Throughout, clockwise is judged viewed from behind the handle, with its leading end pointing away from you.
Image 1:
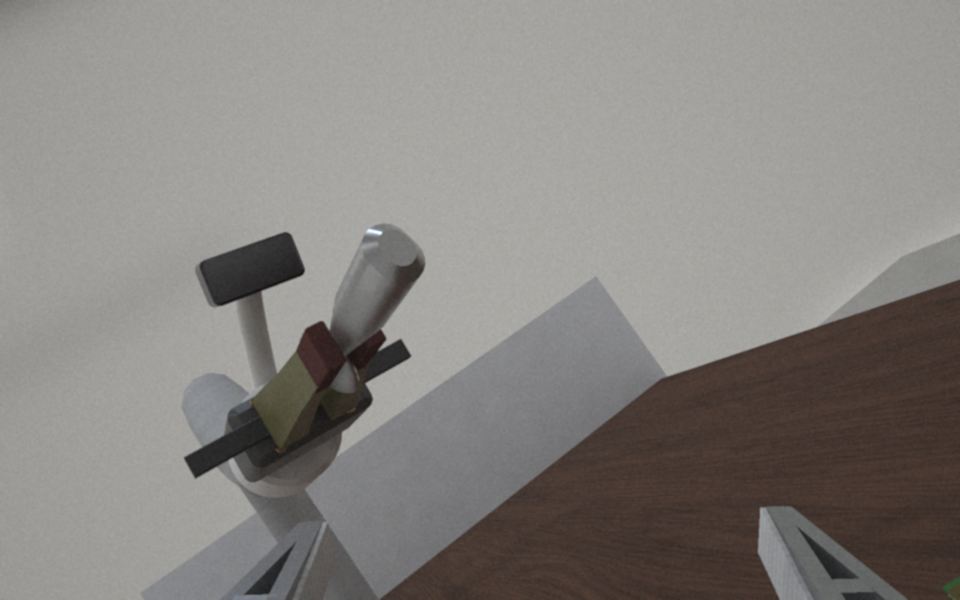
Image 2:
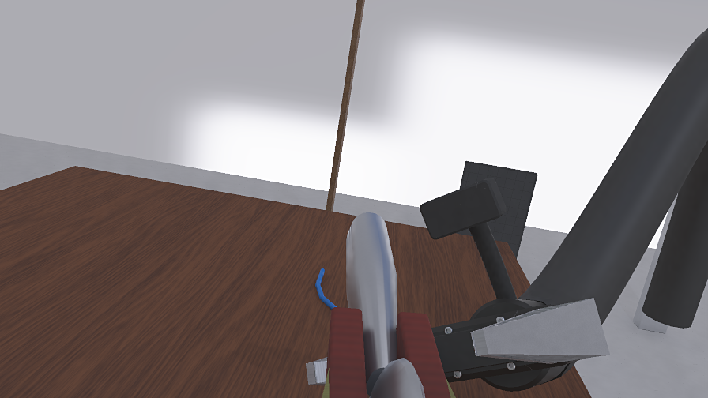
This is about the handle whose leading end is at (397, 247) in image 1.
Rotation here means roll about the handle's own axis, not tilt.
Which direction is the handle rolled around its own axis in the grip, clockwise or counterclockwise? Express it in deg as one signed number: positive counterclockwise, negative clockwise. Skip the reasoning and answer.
-15.5
